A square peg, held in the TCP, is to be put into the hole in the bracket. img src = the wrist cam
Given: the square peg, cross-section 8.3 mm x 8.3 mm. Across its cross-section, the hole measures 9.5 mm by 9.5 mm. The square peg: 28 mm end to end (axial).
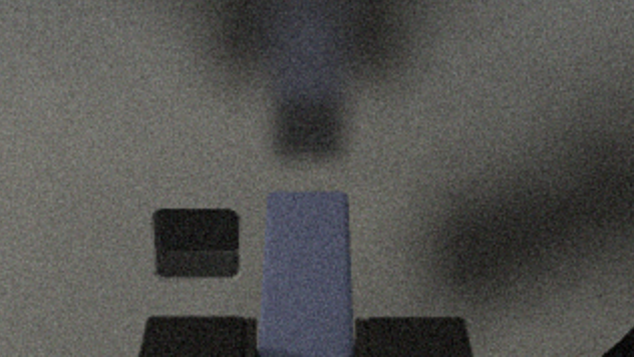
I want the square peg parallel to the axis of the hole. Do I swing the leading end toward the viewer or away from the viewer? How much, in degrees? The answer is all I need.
0°
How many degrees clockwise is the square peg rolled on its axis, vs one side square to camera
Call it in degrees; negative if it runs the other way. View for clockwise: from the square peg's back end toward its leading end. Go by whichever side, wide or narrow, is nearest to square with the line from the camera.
0
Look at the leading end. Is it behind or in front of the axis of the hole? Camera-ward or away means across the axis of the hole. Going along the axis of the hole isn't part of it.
in front
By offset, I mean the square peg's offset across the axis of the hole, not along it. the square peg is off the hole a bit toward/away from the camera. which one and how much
toward, 10.4 mm
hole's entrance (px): (196, 245)
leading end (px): (307, 225)
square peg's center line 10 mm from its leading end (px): (307, 293)
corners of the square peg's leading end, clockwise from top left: (267, 191), (348, 191), (347, 258), (267, 257)
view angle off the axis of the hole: 39°
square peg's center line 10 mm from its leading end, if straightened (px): (307, 292)
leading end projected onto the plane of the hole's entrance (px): (307, 175)
